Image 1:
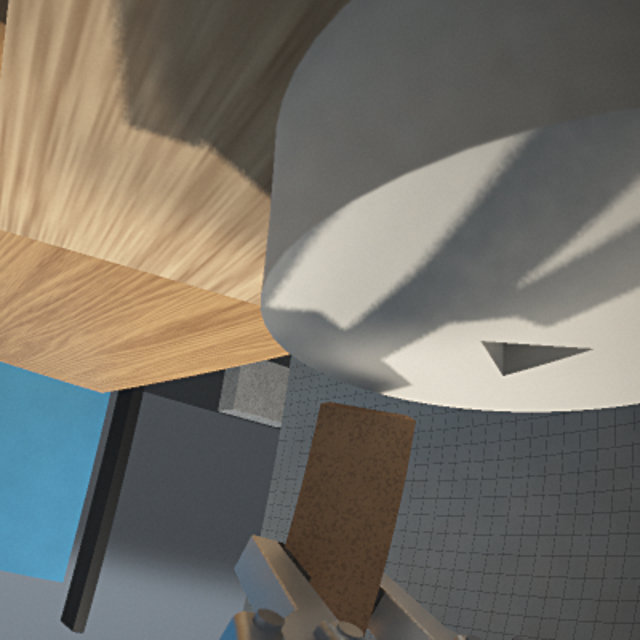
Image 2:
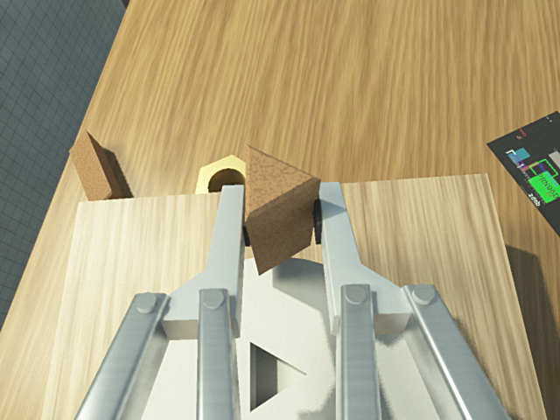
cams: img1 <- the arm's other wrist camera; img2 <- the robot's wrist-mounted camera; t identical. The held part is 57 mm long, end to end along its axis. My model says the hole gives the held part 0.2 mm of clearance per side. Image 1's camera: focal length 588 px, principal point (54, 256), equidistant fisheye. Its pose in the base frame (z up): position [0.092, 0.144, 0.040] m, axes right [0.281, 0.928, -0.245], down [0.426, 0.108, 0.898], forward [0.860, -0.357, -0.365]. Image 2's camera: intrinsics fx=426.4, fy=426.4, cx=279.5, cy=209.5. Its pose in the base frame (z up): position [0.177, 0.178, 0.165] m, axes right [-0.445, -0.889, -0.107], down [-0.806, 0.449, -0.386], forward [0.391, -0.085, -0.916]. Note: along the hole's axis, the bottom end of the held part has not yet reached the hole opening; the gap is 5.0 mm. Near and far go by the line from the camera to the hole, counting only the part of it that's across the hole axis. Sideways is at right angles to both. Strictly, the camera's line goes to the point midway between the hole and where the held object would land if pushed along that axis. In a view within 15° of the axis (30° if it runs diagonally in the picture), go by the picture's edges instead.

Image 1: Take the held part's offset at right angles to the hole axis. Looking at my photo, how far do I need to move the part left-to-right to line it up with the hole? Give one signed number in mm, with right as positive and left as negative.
+34 mm
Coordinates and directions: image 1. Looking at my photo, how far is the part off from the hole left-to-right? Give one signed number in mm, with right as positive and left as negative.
-34 mm
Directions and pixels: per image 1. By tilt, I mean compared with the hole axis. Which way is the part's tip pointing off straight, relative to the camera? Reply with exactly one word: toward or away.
away
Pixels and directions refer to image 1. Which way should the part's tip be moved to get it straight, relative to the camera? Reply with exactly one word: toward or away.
toward
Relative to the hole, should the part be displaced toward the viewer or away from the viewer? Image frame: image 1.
Toward the viewer
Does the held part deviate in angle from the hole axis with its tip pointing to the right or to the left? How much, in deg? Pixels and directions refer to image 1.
right, 4 degrees
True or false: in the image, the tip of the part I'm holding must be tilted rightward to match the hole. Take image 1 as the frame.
False
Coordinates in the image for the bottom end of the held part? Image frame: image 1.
(365, 414)
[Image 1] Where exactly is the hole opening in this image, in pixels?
(526, 356)
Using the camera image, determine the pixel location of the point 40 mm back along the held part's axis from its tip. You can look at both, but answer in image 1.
(323, 585)
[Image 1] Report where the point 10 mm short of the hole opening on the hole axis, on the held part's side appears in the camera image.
(525, 412)
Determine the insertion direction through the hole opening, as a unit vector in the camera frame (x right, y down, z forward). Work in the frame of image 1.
[0.25, -0.90, 0.36]
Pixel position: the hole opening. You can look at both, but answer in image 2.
(268, 375)
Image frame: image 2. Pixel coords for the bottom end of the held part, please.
(276, 247)
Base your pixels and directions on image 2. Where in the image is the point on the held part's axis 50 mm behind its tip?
(271, 190)
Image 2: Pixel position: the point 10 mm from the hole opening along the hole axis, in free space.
(264, 374)
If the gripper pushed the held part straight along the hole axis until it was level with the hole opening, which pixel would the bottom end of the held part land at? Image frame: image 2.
(277, 251)
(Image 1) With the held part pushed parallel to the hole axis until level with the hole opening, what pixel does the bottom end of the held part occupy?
(367, 393)
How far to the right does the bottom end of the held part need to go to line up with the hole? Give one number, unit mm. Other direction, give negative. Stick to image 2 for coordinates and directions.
-3
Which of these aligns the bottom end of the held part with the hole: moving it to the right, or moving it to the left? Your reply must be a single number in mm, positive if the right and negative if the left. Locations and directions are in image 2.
-3
